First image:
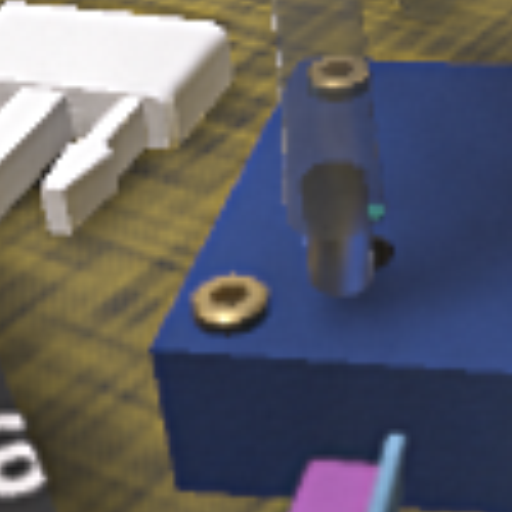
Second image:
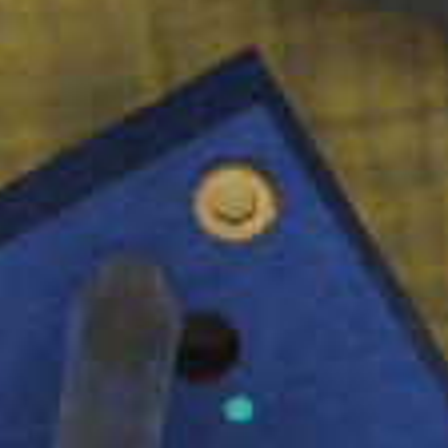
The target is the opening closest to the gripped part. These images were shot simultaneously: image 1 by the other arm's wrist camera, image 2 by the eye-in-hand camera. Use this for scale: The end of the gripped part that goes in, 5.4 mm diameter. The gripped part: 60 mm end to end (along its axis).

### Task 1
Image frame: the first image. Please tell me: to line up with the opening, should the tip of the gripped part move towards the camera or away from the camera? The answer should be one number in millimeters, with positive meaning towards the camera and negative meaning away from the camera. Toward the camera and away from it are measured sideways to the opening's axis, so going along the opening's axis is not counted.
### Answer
-8.4
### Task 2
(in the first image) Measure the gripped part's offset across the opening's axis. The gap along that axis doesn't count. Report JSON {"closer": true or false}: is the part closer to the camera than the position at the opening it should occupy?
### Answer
{"closer": true}
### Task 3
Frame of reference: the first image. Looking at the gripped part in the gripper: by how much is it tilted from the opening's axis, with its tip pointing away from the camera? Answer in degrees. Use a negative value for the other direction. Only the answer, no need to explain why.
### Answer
2
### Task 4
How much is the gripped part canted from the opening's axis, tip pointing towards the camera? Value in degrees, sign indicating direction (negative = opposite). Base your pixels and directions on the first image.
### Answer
-2
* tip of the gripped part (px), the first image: [342, 277]
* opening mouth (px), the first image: [357, 253]
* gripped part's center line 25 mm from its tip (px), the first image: [318, 11]
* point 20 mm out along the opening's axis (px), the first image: [334, 52]
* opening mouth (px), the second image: [199, 347]
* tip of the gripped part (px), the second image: [130, 285]
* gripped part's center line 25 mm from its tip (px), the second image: [108, 434]
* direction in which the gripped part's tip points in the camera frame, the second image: [0.13, -0.35, 0.93]
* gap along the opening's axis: 3.5 mm
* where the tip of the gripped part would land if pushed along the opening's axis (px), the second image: [131, 267]
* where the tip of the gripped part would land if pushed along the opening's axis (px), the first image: [346, 312]
